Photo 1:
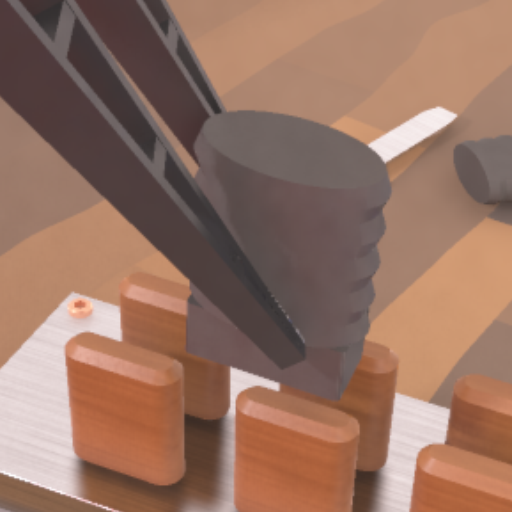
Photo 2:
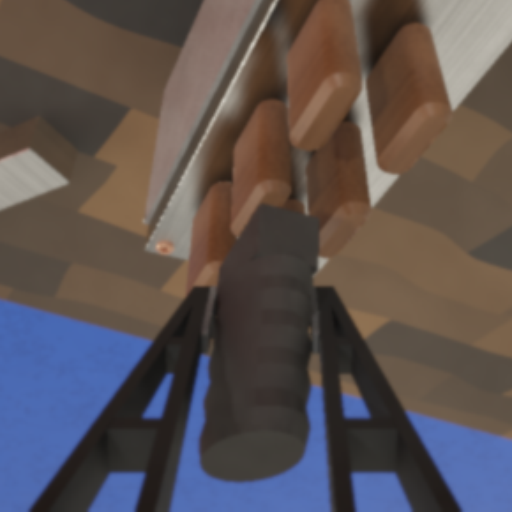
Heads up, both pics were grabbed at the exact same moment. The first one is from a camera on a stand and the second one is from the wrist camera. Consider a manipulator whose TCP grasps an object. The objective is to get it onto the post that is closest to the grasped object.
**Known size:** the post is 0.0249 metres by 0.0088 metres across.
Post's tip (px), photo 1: (297, 406)
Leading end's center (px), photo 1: (274, 353)
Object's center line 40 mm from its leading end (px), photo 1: (291, 177)
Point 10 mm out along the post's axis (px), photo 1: (300, 366)
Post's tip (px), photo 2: (259, 217)
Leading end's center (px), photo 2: (267, 244)
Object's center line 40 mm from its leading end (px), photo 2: (253, 426)
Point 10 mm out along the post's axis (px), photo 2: (259, 251)
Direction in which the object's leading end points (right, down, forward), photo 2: [0.04, -0.71, 0.70]
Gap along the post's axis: 11 mm
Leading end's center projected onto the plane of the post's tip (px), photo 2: (267, 204)
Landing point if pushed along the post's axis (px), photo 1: (272, 399)
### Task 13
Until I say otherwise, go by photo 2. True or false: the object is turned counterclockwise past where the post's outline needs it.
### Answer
True
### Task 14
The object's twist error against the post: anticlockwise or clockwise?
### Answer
The twist error is anticlockwise.
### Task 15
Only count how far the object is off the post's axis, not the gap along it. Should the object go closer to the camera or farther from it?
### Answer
Farther
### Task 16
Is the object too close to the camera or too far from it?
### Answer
Too close
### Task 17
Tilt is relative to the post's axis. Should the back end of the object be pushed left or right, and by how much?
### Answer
Right, 4°
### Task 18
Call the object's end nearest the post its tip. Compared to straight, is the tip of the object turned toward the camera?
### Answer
Yes
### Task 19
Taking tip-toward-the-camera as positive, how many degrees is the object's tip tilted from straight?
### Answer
2 degrees
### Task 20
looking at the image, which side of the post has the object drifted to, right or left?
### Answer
right
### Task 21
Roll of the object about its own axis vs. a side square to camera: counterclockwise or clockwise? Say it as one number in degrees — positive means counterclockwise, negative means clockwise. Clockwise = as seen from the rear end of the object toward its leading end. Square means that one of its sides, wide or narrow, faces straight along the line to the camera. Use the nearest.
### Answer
-18
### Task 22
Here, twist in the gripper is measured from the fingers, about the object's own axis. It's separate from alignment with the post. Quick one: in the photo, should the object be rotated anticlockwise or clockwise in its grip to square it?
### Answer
It should be rotated anticlockwise in its grip.
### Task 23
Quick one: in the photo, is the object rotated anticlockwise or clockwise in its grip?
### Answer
It's rotated clockwise in its grip.
